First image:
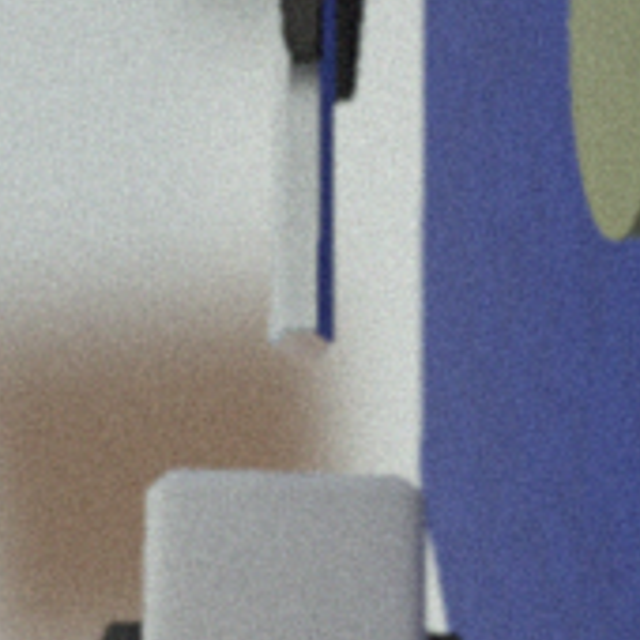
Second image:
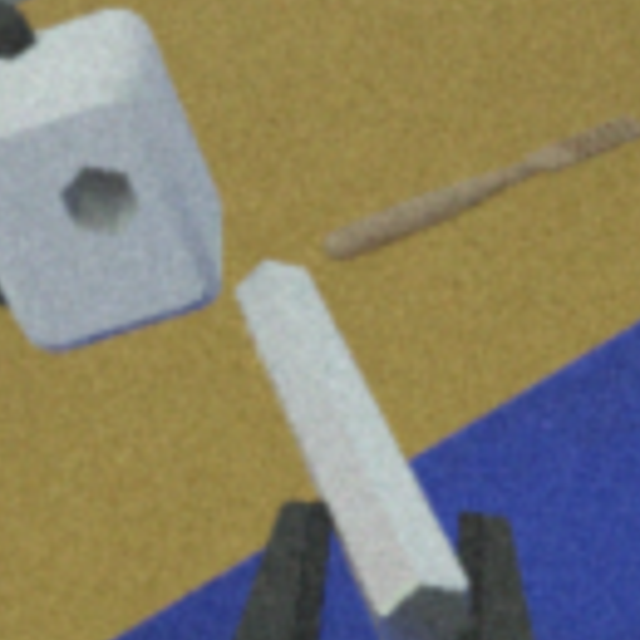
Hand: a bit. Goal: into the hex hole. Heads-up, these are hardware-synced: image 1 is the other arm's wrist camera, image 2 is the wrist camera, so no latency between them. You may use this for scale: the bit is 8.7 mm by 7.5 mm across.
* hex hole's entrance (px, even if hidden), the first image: (264, 500)
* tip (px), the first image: (302, 345)
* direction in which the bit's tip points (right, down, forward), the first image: [0.00, 0.96, -0.29]
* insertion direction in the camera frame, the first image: [-0.01, 0.99, -0.11]
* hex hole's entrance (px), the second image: (101, 201)
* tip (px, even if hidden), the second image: (274, 295)
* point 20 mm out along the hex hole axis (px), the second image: (92, 283)
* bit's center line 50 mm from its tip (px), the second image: (393, 547)
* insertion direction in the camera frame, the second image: [-0.13, -0.61, 0.78]
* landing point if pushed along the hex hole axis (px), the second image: (267, 189)
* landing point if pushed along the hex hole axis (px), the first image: (299, 534)

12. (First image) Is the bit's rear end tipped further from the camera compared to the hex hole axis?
yes

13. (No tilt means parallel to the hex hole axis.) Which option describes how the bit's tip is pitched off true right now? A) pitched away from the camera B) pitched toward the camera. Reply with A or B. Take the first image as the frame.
B

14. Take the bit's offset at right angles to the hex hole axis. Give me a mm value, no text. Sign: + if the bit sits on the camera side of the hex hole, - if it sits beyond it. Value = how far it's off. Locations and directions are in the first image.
-18.5

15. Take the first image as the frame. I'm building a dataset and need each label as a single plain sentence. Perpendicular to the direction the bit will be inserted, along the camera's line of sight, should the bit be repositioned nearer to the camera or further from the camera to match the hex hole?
It should be repositioned nearer to the camera.
